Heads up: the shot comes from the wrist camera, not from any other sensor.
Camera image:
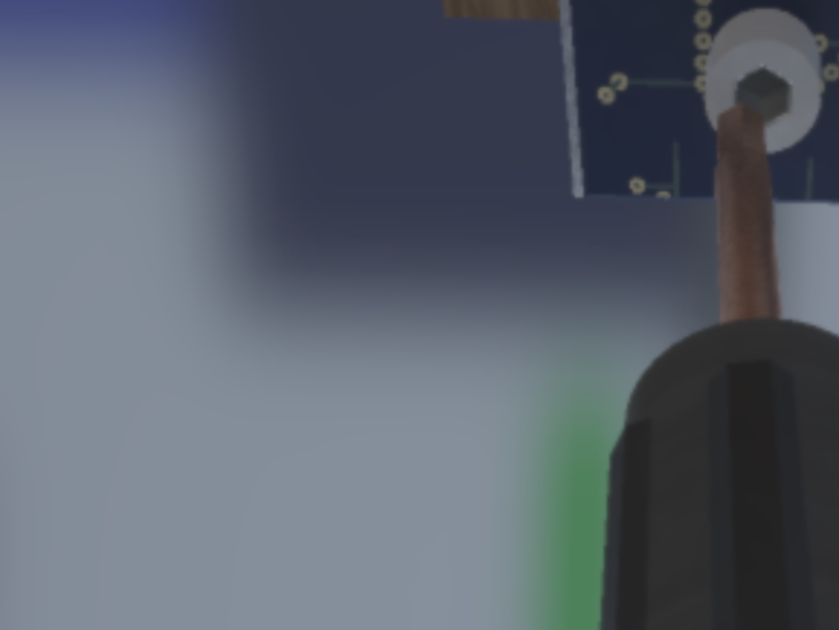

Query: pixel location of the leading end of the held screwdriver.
[739, 126]
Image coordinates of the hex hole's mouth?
[762, 98]
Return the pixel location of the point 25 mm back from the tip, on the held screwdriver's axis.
[747, 250]
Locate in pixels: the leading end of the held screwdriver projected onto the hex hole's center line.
[762, 105]
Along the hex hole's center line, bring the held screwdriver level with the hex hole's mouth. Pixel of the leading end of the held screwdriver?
[740, 119]
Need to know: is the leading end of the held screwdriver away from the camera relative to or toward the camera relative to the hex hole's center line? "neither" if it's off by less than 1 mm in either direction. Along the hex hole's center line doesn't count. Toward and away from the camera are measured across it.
away
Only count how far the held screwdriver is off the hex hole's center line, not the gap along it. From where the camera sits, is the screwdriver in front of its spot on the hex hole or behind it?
behind
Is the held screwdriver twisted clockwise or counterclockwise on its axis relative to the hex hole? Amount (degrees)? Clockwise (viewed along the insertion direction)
clockwise, 1°
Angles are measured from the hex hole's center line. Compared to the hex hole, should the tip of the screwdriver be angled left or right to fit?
Right.
